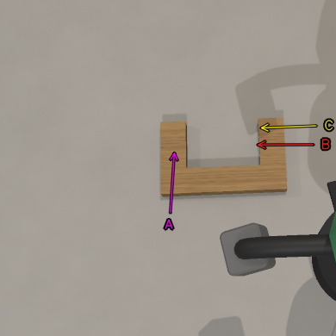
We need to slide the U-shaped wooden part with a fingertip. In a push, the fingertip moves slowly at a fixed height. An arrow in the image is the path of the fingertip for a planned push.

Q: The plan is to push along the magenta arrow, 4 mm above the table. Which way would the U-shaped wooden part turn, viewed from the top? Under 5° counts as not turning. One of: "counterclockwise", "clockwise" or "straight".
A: clockwise
